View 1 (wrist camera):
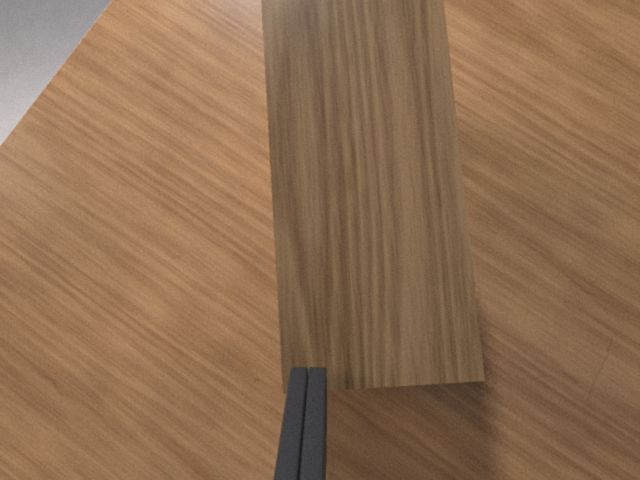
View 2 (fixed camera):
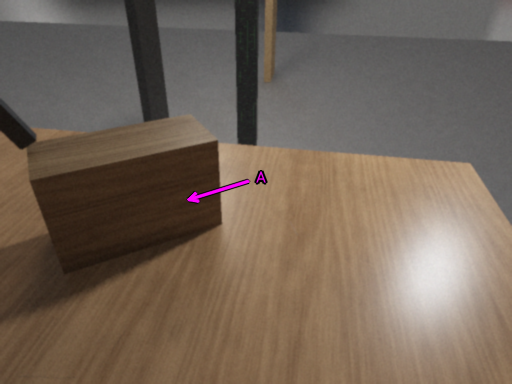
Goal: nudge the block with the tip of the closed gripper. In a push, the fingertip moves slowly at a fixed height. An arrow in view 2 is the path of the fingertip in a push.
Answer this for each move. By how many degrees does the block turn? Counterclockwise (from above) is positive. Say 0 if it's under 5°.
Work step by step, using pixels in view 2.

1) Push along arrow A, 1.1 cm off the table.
Center of mass: [132, 187]
Path: [247, 181] to [189, 199]
The line of the push goes through the center of mass.
That leaves almost no lever to turn it.
Answer: 0
